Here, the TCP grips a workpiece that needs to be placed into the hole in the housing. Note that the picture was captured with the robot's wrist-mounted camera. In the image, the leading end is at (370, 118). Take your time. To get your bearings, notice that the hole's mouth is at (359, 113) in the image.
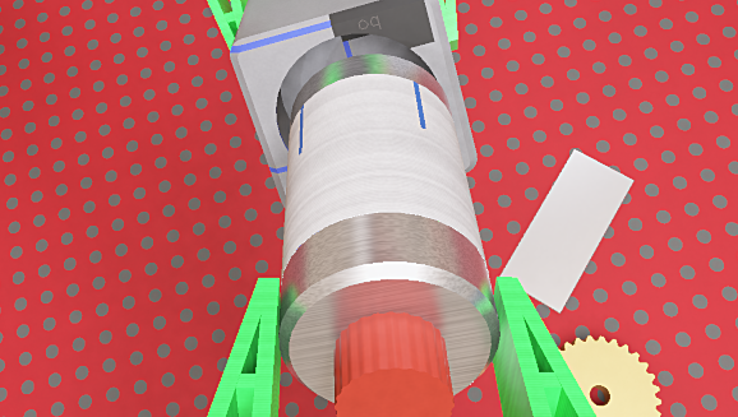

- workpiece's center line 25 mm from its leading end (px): (375, 180)
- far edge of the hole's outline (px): (365, 186)
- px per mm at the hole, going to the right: 3.8
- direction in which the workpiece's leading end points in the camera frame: [0.00, -0.57, 0.82]
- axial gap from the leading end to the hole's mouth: 3.8 mm
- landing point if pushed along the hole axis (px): (369, 113)
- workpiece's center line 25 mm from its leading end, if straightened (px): (374, 162)
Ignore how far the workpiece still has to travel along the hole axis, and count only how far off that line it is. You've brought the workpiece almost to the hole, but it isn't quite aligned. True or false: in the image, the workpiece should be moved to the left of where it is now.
True
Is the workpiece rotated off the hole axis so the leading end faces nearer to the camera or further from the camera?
nearer
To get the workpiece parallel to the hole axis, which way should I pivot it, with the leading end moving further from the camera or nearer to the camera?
further
